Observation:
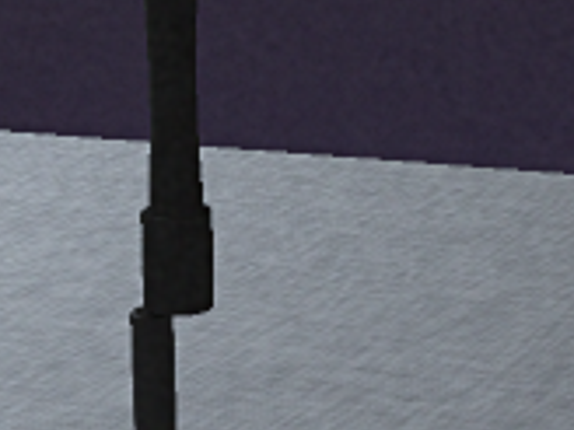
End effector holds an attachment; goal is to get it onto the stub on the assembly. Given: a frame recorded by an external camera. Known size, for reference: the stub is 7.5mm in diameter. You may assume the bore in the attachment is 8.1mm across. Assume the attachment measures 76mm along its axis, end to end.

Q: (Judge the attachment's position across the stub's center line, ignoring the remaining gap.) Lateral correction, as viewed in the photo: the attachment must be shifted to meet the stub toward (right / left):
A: Left

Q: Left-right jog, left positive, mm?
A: 4.7 mm
